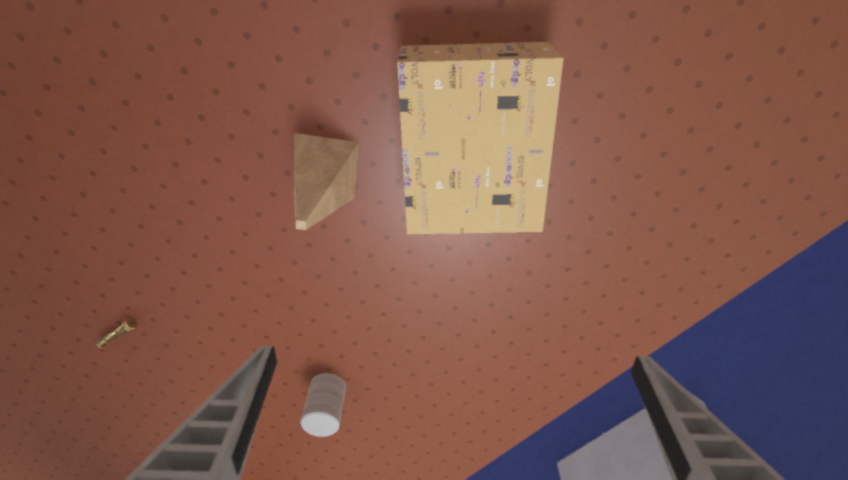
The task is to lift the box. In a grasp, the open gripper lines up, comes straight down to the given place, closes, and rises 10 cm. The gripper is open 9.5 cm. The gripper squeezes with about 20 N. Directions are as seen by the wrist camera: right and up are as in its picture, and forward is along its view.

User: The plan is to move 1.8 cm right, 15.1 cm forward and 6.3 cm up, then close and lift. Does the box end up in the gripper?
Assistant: Yes

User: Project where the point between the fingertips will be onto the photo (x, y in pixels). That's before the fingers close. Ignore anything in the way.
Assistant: (470, 184)

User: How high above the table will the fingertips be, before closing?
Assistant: 0.9 cm

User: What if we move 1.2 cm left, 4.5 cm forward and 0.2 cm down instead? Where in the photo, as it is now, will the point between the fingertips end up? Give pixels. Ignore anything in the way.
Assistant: (414, 334)

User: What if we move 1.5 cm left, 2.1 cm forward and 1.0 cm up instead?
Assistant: (402, 311)

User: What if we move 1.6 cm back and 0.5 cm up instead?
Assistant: (459, 355)

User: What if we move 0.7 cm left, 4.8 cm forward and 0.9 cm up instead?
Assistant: (427, 303)
